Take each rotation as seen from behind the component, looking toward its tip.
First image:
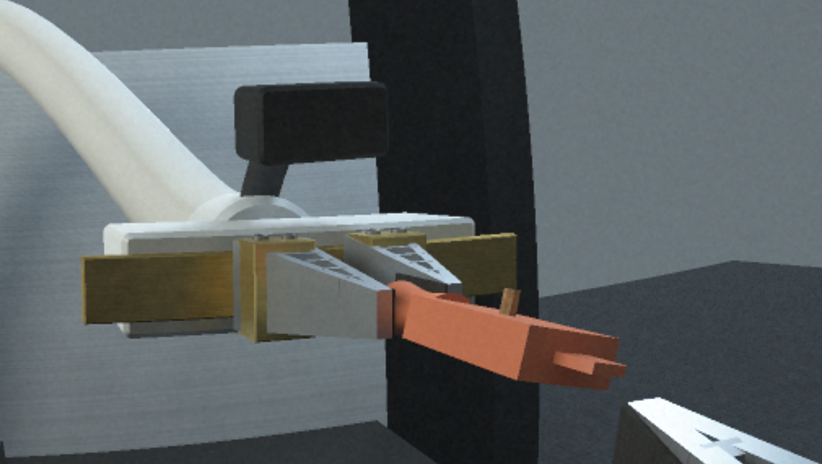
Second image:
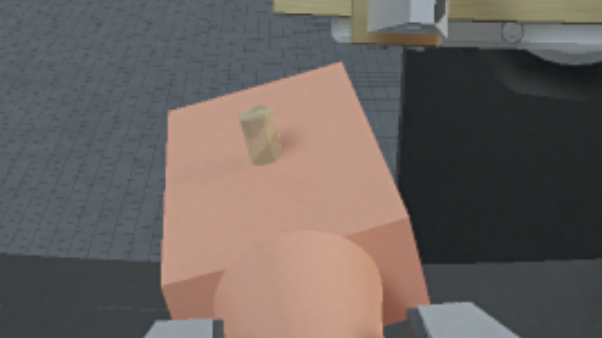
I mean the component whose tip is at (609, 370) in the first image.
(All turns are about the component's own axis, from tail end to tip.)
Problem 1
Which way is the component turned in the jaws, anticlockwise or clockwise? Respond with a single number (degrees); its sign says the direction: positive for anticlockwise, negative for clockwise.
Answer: 14
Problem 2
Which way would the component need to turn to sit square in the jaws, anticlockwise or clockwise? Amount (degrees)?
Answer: 14 degrees clockwise
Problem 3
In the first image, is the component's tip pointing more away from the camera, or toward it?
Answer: toward
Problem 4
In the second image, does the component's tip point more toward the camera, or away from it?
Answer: away
